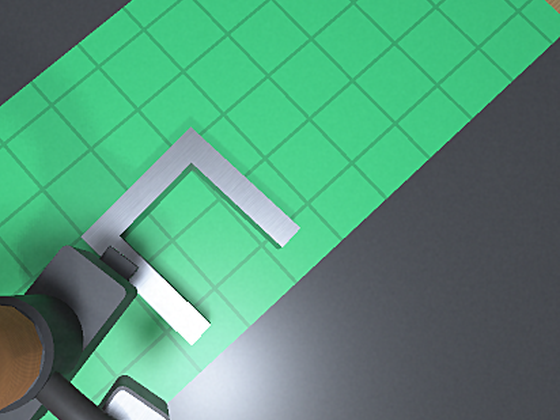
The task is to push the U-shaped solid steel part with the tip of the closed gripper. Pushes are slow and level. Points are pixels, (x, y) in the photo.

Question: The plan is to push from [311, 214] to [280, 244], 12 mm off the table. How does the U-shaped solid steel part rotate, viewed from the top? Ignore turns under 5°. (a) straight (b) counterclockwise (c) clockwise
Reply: c
